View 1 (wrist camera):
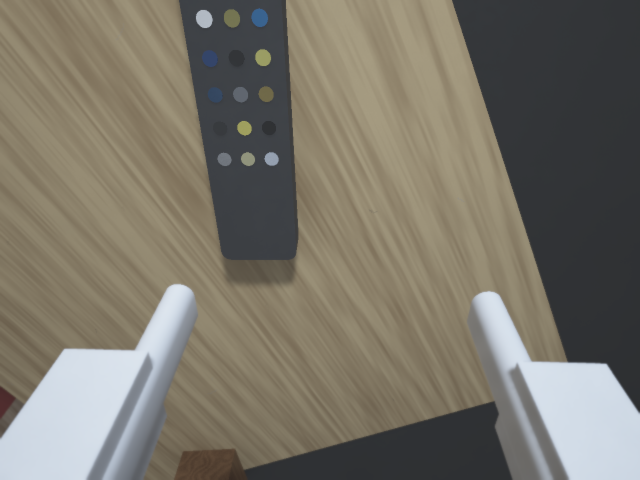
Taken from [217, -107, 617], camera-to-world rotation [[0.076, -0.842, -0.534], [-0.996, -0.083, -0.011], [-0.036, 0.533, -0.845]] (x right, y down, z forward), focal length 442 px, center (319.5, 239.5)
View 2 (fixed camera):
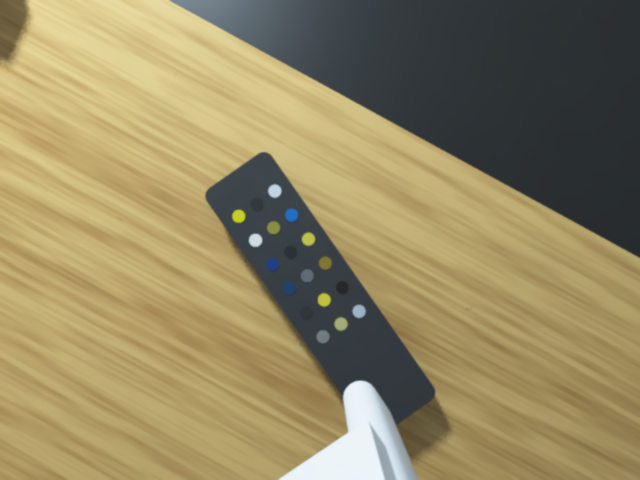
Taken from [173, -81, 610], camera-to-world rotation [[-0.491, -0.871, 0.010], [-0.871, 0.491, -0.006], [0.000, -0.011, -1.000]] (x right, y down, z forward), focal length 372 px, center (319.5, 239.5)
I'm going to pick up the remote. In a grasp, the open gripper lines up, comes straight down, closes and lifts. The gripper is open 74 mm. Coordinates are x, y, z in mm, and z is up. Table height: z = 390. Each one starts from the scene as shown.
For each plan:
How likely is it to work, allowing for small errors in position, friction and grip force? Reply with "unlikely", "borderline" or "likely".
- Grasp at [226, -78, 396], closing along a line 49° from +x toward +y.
unlikely
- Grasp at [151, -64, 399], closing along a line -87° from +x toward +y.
likely
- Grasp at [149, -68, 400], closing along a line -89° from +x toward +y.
likely
